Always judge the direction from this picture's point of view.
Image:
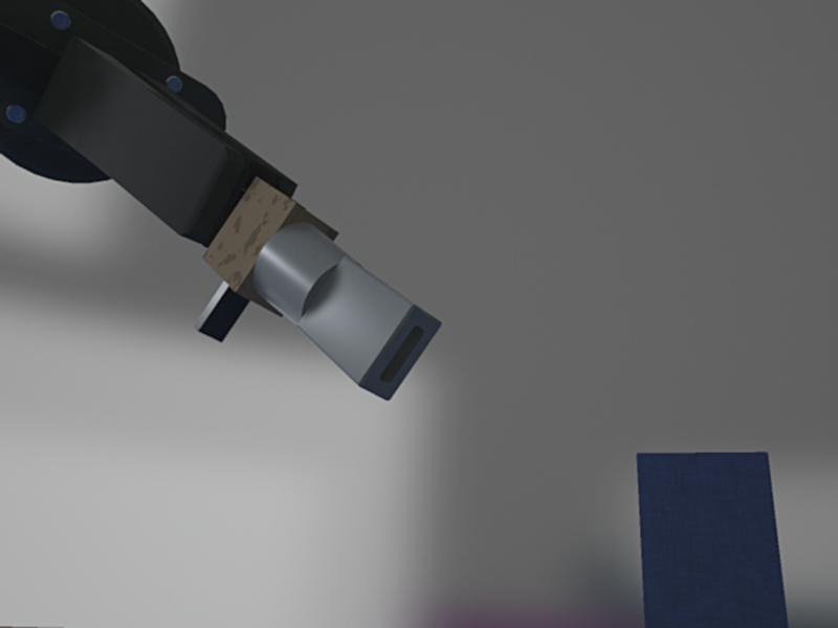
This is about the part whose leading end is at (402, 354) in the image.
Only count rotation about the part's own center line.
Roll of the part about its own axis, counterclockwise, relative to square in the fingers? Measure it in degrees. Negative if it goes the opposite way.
-7.1

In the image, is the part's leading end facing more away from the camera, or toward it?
toward
